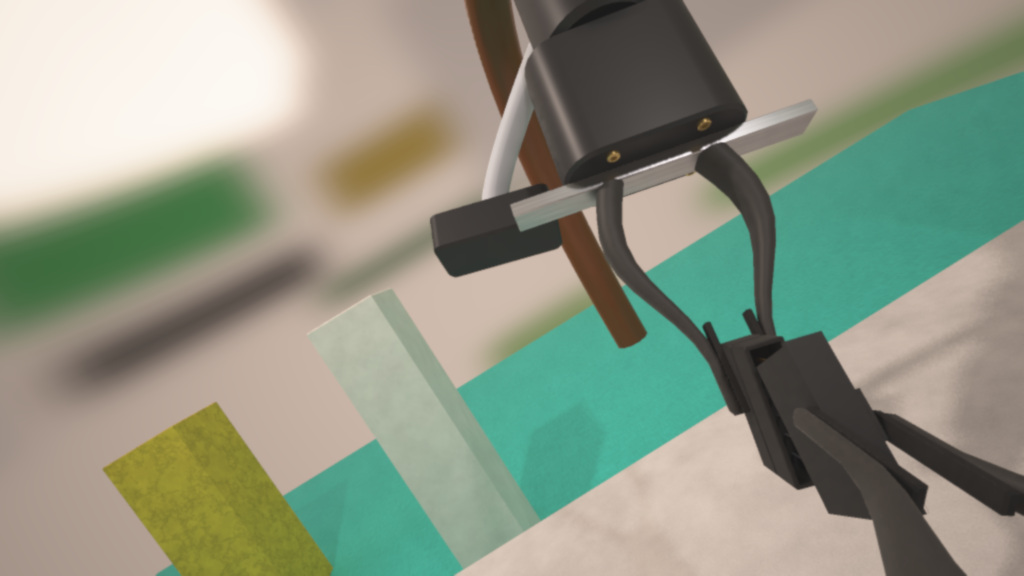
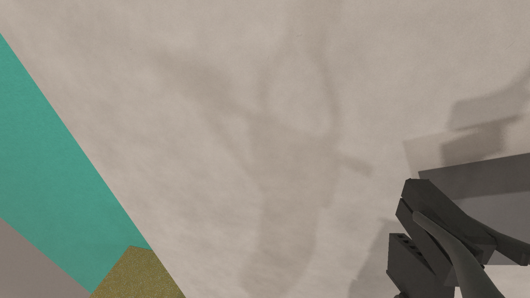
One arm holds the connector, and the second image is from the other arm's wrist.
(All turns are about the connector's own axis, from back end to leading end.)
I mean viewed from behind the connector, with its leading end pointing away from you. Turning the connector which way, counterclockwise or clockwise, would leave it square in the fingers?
Clockwise

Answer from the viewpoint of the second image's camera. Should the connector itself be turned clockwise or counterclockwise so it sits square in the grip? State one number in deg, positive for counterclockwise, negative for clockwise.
18
